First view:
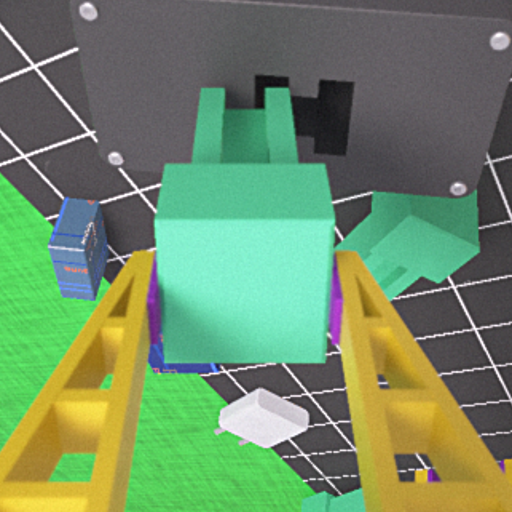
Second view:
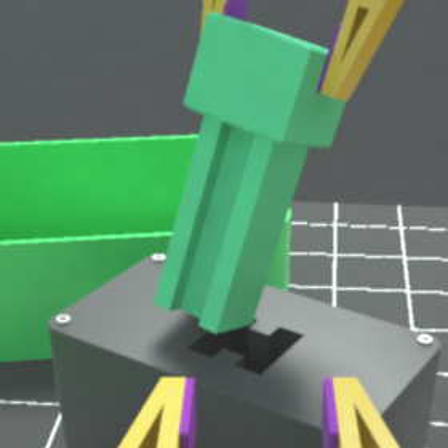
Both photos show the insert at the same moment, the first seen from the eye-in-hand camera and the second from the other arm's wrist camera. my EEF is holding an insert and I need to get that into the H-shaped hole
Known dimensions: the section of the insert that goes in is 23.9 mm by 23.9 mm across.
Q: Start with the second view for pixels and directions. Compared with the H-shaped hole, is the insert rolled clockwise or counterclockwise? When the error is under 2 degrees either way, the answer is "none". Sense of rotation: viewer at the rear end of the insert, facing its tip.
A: none
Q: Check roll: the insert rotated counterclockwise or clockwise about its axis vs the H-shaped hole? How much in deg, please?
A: counterclockwise, 1 degree
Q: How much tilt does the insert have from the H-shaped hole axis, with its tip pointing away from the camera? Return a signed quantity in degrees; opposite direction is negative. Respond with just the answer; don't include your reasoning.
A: -13
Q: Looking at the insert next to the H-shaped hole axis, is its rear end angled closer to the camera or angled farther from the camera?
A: farther
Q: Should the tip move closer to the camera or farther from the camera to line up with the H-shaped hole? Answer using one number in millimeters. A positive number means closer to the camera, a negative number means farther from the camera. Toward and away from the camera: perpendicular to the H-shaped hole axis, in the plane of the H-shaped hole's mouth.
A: 7.7
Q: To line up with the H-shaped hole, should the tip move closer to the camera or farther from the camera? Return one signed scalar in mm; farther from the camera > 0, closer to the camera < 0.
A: -7.7
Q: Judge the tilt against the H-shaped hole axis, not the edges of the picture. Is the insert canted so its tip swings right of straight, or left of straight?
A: Left
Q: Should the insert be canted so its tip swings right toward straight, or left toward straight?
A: Right
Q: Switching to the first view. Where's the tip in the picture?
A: (244, 129)
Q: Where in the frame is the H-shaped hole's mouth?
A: (302, 116)
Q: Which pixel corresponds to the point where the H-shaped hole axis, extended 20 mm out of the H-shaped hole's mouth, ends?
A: (295, 167)
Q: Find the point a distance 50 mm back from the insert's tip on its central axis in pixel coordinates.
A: (244, 212)
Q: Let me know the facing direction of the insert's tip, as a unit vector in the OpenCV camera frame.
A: [0.00, -0.55, 0.83]
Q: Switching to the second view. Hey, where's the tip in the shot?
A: (203, 313)
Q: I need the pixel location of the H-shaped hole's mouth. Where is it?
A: (246, 341)
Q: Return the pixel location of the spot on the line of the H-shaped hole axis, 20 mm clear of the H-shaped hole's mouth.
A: (246, 285)
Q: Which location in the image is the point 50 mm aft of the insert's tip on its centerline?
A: (249, 159)
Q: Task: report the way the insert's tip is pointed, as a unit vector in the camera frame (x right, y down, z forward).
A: [-0.30, 0.87, 0.38]
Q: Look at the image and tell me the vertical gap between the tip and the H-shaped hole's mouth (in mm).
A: 5.8 mm
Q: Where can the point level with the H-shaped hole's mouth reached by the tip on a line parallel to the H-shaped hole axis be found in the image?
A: (204, 329)
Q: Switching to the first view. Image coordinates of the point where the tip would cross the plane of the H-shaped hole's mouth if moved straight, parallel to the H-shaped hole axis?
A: (247, 115)
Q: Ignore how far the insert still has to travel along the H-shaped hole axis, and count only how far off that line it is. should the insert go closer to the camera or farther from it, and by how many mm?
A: closer to the camera, 2.7 mm
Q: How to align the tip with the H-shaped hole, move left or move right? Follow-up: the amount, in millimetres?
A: right, 15.3 mm
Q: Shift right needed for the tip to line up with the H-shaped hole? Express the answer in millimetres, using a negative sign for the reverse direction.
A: 15.3
